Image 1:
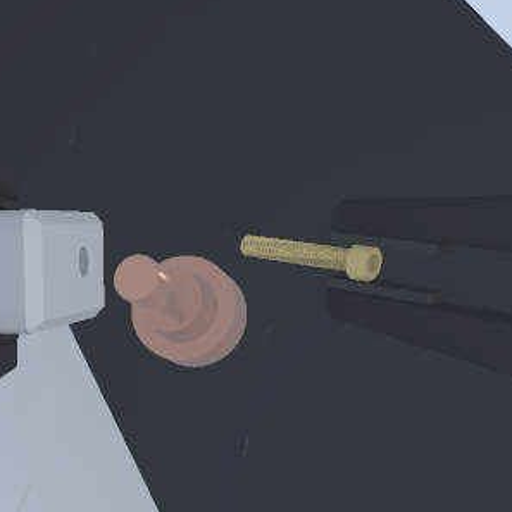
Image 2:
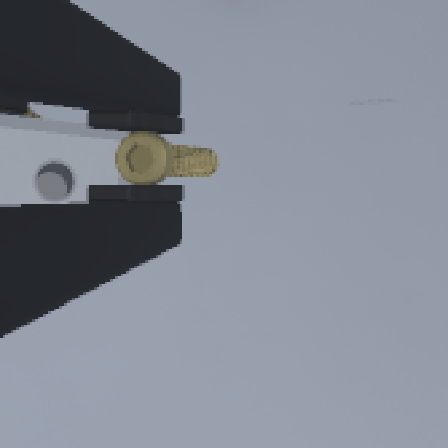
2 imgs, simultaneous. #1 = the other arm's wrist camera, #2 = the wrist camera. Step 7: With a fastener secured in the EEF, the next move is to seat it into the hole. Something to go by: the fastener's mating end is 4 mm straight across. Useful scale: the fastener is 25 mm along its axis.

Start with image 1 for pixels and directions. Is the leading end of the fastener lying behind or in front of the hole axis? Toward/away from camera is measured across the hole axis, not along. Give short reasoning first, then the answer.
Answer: Tip at [246, 245], hole at [85, 261]
Gap along the axis ≈ 25.6 mm
Pushed straight in, it lands at [118, 247]
Its miss has a component of 32.9 px away from the viewer
Scale that way ≈ 1.8 px/mm
Offset = 32.9 / 1.8 = 18.3 mm
So: Behind
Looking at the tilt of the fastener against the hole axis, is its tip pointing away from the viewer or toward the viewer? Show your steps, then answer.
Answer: If it were straight, the fastener would be seen about 79° from end-on
It's seen about 54° from end-on
Its back end leans 79 - 54 = 25° toward the viewer, so its tip points away from the viewer
So: Away
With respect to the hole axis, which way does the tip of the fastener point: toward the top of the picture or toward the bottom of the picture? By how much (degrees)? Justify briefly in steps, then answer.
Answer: Tip at [246, 245]
20 mm back along its center line: [342, 259]
If it were straight, that would be at [360, 243]
The difference has a component of 15.5 px toward the bottom of the picture
At about 5.71 px/mm, that's 15.5 / 5.71 = 2.7 mm
Its back end leans asin(2.7 / 20) = 8° that way, so its tip points toward the top of the picture
So: Up, 8°
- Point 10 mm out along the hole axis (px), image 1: [137, 261]
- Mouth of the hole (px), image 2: [54, 180]
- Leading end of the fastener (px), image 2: [205, 162]
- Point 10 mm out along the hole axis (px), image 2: [58, 174]
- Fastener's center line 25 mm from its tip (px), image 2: [141, 158]
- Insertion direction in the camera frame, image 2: [-0.14, 0.05, 0.99]
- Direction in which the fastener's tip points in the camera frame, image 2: [0.32, -0.03, 0.95]
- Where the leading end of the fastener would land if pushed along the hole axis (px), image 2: [177, 179]
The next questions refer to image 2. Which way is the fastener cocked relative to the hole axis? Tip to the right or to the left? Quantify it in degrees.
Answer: Right, 26°
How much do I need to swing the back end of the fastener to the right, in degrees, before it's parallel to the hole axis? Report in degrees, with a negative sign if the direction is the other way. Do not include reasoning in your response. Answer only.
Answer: +26
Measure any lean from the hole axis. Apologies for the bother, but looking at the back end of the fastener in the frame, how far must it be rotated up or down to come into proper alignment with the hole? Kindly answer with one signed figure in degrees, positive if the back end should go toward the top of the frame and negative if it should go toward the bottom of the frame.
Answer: +5°
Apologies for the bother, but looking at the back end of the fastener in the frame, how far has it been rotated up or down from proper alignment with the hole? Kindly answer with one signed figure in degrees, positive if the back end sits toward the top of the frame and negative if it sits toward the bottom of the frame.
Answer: -5°
